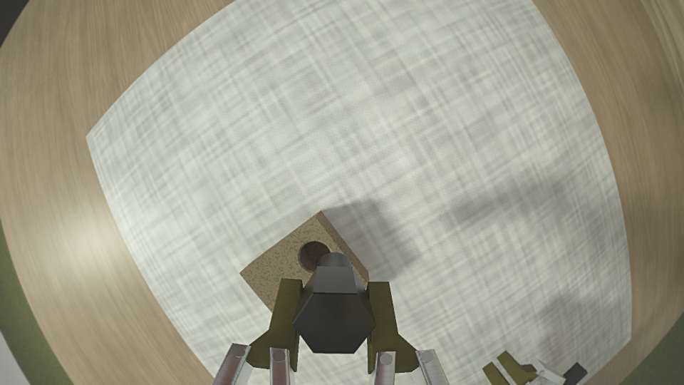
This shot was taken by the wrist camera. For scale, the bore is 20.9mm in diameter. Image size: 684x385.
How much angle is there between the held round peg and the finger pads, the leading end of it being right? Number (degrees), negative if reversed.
-1
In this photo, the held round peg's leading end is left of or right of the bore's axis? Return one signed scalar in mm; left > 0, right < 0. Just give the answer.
-12.7
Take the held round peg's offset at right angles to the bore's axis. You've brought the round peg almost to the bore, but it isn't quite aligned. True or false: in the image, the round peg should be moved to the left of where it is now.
True
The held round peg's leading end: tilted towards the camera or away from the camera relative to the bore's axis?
Away
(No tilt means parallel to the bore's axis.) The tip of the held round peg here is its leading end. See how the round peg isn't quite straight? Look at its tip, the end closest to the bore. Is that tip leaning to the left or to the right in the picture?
Left
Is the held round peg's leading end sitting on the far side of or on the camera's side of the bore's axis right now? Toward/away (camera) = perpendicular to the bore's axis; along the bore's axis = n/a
Camera's side
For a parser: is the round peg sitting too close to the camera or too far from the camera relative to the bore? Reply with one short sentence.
It is too close to the camera.
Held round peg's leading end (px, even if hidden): (334, 268)
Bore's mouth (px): (315, 257)
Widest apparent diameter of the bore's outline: 33 px
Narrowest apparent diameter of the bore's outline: 30 px
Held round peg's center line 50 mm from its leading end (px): (334, 311)
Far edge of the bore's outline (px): (310, 271)
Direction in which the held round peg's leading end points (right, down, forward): [-0.02, -0.06, 1.00]
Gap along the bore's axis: 26.7 mm
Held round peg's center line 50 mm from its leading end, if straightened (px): (324, 314)
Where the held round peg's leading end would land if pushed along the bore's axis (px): (337, 253)
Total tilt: 4°
